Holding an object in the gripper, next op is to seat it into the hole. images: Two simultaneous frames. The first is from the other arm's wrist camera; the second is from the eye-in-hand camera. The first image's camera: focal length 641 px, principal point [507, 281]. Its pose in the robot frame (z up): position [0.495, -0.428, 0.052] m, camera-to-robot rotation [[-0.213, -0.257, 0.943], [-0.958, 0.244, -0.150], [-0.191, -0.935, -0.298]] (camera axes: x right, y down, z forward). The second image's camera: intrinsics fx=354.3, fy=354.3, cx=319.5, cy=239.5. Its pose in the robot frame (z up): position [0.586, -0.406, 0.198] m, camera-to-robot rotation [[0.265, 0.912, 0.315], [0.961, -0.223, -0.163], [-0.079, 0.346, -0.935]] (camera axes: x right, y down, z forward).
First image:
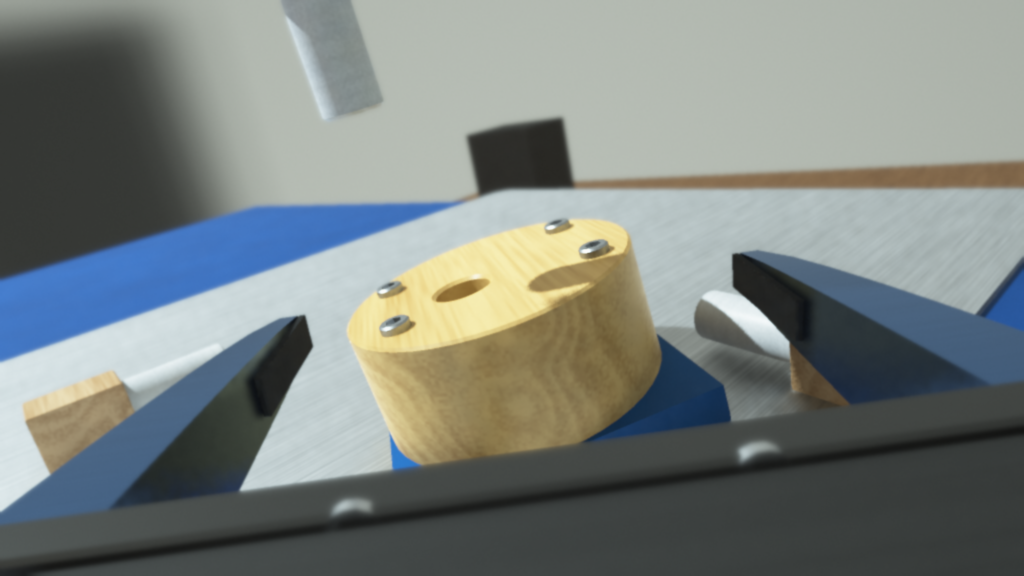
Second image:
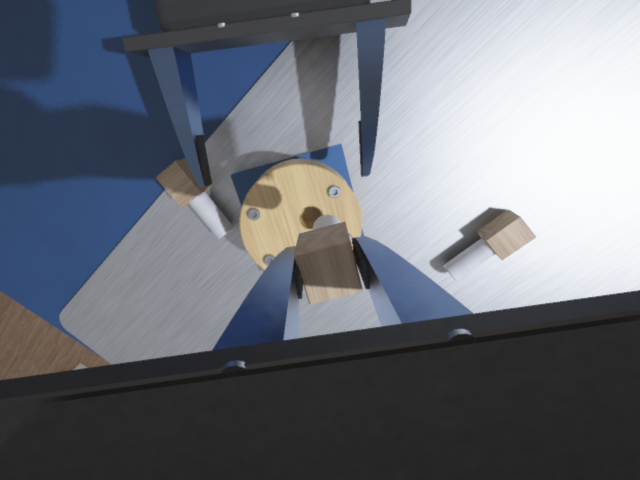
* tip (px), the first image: [355, 113]
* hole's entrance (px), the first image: [462, 287]
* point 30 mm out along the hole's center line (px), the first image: [416, 163]
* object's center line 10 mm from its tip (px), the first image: [337, 62]
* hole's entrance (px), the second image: [310, 218]
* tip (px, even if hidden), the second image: [327, 228]
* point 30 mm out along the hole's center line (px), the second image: [311, 234]
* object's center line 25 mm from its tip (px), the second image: [328, 245]
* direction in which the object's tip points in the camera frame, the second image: [0.01, -0.29, 0.96]
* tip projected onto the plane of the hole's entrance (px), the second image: [322, 205]
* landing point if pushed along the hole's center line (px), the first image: [430, 307]
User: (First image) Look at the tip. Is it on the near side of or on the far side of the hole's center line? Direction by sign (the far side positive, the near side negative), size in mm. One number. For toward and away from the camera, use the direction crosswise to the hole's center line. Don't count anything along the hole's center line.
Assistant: -5
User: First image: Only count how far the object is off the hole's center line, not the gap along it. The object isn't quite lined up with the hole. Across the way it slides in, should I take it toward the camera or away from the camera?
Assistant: away
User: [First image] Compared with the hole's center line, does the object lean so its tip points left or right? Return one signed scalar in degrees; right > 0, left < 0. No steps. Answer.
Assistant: -2.5
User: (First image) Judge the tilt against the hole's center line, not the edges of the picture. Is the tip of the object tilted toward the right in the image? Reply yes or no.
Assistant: no
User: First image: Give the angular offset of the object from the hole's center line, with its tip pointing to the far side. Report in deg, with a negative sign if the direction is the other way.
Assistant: 2.4
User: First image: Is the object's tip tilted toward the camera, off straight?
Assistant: No.
